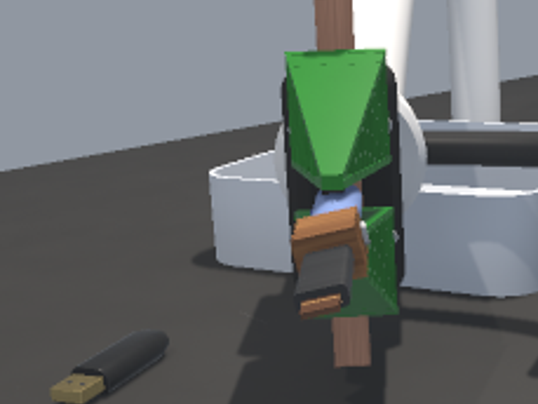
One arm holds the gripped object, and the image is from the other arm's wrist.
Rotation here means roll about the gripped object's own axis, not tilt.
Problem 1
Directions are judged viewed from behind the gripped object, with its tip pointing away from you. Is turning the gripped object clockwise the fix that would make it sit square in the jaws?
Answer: no
